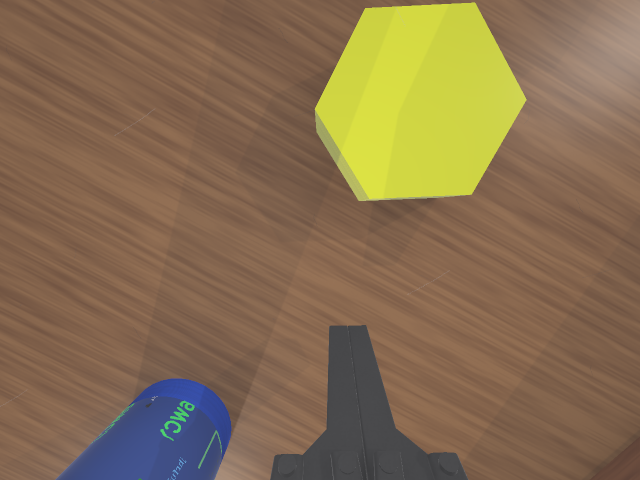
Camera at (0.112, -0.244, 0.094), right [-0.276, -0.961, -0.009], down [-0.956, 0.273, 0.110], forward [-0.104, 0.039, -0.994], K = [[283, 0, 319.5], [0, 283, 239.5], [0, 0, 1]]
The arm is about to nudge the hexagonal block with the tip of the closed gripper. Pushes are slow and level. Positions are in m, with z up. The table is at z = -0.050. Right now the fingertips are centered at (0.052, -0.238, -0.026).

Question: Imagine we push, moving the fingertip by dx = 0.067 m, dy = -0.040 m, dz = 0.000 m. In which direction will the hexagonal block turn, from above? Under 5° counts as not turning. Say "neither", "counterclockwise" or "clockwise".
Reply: neither

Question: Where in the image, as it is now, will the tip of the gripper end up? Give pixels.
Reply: (397, 170)

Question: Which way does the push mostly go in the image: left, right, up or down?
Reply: up

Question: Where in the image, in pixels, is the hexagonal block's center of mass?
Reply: (407, 118)

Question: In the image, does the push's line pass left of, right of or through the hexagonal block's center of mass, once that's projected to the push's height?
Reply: Through it
